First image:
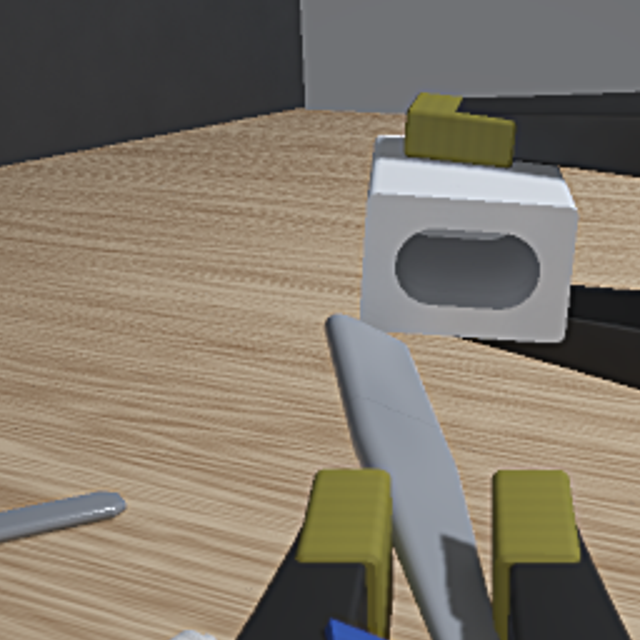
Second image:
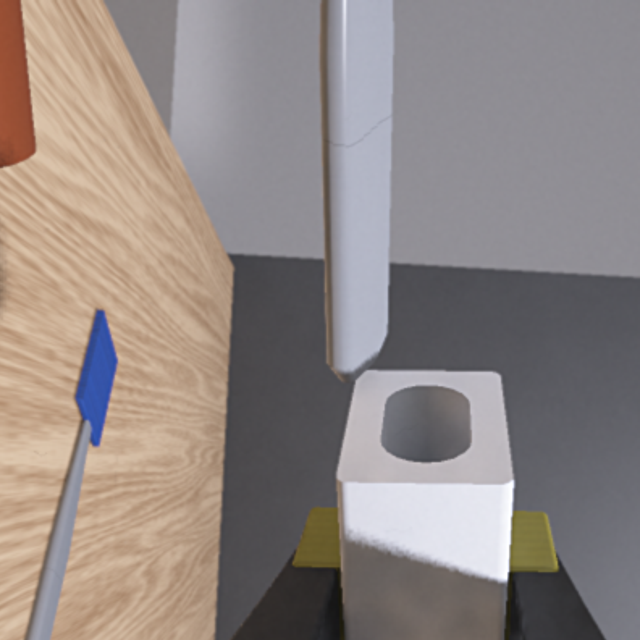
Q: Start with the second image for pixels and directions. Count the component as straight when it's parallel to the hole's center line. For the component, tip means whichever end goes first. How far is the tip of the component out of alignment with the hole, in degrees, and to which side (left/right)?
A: 1.9 degrees, left
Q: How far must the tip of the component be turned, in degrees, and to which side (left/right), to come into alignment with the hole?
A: 1.9 degrees, right
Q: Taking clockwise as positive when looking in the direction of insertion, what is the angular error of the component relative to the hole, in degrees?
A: 24.7°
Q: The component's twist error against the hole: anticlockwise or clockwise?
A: The twist error is clockwise.
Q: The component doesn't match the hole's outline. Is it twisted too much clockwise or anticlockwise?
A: clockwise
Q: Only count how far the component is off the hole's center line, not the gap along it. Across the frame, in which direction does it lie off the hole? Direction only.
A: left
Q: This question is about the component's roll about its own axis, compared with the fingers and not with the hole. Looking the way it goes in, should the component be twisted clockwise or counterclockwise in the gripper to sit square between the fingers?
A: It should be twisted counterclockwise in the gripper.
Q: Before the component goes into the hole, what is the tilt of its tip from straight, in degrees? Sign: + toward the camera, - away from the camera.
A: -8.2°
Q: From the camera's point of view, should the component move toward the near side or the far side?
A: Toward the near side.
